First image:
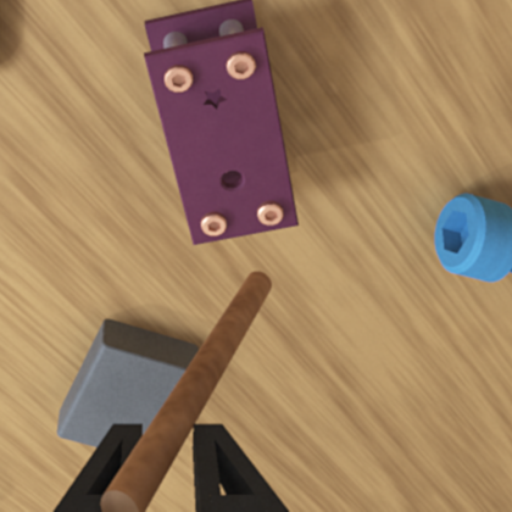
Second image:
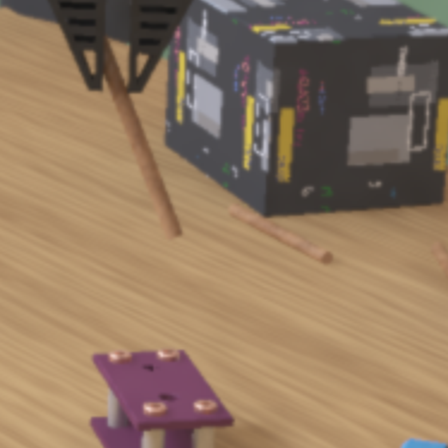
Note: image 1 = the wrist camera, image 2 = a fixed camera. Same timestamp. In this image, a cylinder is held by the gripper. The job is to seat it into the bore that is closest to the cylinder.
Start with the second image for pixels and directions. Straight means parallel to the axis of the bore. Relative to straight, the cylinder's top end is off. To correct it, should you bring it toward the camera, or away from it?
toward
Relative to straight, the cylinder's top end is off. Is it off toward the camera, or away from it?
away
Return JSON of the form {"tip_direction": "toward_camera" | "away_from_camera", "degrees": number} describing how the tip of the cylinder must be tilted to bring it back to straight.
{"tip_direction": "away_from_camera", "degrees": 15}
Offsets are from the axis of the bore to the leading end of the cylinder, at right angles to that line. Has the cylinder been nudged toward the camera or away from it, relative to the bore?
Away from it
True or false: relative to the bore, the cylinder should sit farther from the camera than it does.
False
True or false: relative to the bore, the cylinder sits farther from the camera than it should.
True
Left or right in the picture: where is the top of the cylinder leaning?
Left
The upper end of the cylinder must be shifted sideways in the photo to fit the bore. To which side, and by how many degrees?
Right, 24°
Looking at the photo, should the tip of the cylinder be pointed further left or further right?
It should be pointed further left.
